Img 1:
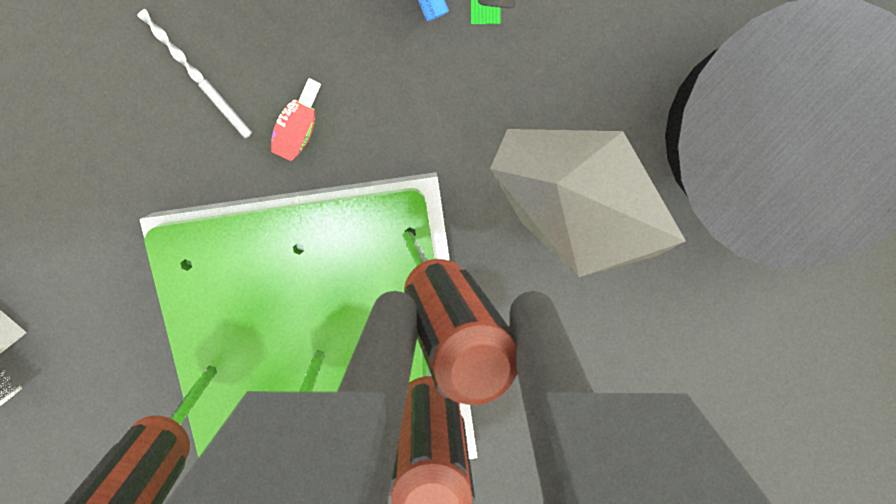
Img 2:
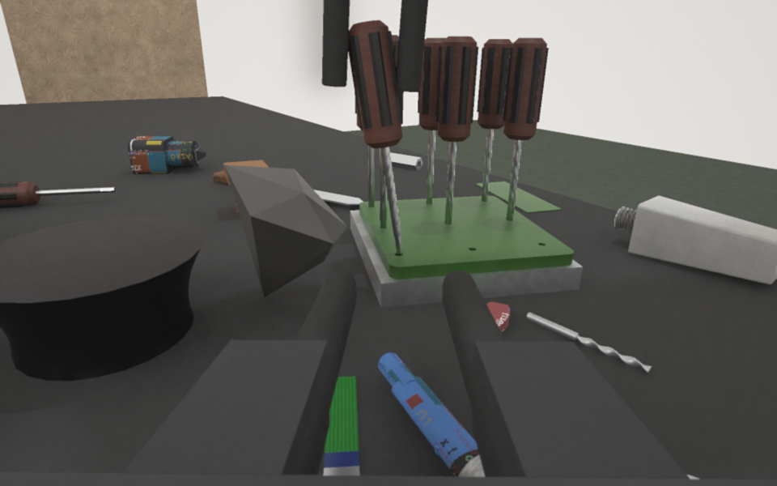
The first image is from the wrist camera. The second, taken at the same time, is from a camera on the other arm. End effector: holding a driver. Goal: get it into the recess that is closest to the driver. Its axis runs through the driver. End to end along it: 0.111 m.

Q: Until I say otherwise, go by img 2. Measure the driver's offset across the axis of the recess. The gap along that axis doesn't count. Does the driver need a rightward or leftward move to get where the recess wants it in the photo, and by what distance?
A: Leftward, 1 mm
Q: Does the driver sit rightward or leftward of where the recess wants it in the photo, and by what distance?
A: Rightward, 1 mm
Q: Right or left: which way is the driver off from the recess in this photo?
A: It's off to the right.
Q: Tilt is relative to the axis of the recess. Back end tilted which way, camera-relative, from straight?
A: Away from the camera.
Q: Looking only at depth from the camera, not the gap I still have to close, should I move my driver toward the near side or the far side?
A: Toward the near side.
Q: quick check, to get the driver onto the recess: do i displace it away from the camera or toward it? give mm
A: toward the camera, 1 mm
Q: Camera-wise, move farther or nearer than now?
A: Nearer
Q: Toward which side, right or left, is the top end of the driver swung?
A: left
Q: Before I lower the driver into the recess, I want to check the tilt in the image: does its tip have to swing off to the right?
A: No
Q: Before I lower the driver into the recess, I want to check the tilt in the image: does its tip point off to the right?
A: Yes
